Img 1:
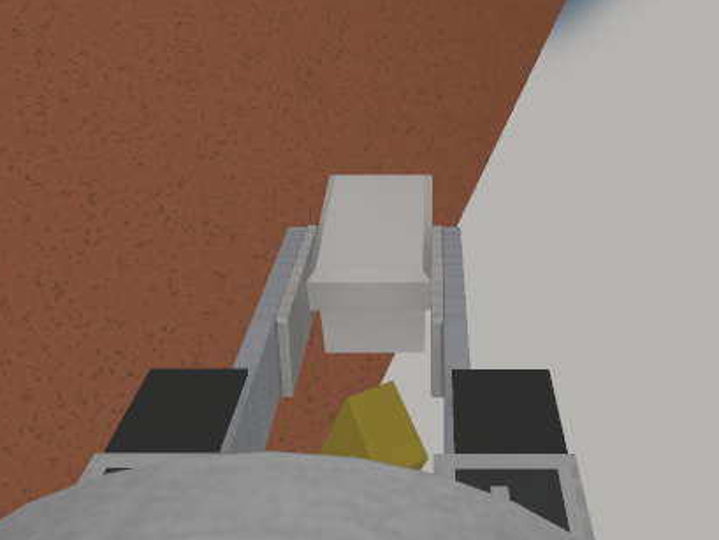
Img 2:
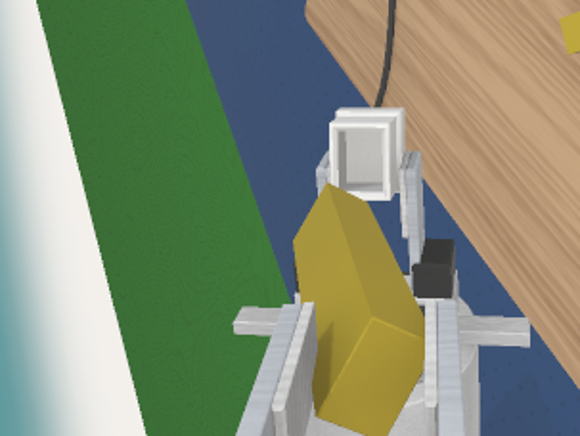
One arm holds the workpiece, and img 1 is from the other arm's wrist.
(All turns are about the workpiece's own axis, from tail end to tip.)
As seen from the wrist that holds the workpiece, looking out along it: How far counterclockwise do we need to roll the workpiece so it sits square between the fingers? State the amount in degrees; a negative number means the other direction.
32
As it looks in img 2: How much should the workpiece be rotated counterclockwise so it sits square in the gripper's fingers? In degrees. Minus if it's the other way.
32
